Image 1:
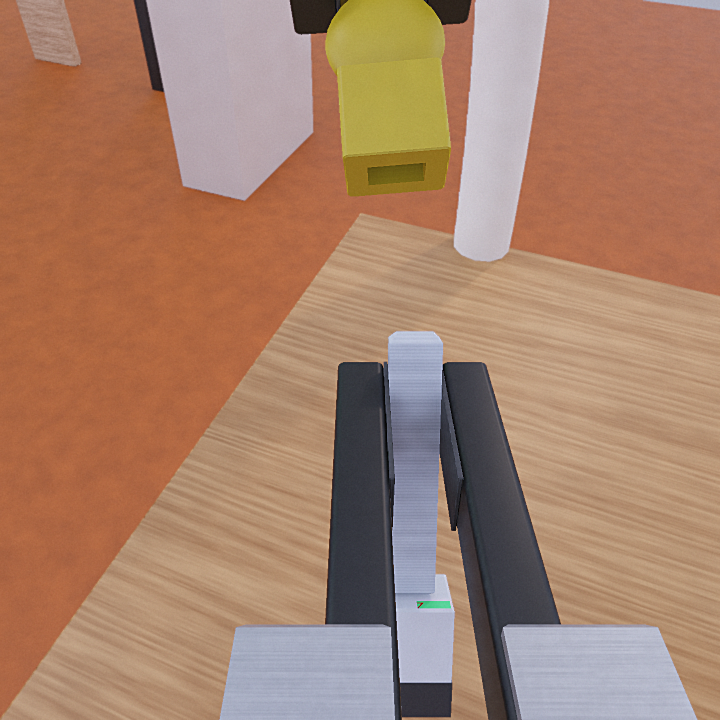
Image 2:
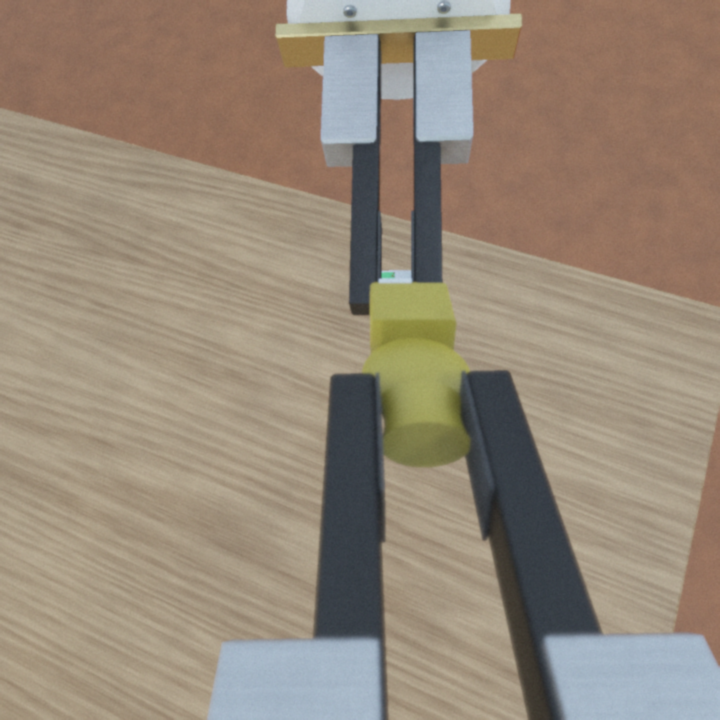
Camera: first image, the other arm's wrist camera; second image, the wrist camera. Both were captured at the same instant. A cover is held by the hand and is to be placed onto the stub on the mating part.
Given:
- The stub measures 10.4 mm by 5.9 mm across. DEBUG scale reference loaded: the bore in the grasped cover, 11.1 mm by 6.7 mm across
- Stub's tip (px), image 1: (415, 332)
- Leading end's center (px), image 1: (396, 174)
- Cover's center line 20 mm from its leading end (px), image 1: (388, 85)
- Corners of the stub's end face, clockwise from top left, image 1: (396, 331), (433, 331), (434, 334), (396, 334)
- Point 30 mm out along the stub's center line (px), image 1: (418, 175)
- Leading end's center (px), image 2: (407, 308)
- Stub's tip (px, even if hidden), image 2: (395, 288)
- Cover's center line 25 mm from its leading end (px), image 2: (414, 361)
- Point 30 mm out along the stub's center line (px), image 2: (392, 288)
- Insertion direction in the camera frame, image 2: [0.08, -0.12, 0.99]
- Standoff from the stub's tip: 30 mm
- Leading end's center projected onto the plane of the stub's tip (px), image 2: (407, 304)
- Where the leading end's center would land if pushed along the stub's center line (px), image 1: (394, 327)
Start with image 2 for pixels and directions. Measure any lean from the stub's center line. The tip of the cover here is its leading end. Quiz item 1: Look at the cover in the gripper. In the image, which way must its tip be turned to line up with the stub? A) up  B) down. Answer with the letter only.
B
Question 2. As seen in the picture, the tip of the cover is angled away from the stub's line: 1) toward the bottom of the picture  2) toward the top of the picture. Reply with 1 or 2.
2
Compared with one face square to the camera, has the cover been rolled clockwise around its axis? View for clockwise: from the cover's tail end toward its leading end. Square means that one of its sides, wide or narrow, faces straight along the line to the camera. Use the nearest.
Yes
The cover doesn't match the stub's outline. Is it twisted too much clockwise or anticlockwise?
clockwise
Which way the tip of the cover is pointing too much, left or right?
It points too much to the left.
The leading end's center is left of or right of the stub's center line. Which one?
Right
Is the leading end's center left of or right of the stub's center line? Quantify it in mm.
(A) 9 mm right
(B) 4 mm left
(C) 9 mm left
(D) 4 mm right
D
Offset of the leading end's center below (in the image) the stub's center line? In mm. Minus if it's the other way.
+5
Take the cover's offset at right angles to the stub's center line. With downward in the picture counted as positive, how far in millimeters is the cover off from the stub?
+5 mm
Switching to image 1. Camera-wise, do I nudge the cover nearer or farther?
nearer
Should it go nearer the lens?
Yes
